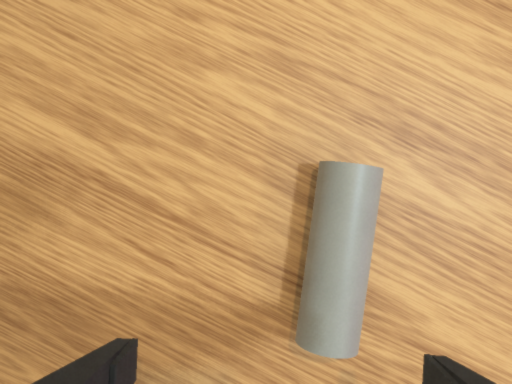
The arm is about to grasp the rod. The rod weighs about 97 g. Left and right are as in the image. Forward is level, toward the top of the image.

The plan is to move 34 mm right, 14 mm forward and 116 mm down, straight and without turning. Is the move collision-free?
No.

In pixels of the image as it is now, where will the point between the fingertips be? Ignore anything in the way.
(324, 267)
